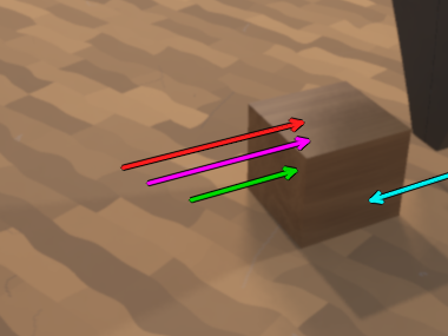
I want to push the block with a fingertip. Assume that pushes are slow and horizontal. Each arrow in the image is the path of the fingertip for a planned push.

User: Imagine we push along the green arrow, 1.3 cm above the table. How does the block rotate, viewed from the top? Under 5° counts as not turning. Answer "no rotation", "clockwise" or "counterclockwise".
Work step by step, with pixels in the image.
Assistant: The push goes from (191, 200) to (295, 170).
In the image, it goes mostly right.
The center of mass is at (324, 160).
The push's line passes through the center of mass.
Pushing right, through the center of mass, slides it with almost no turn.
Answer: no rotation
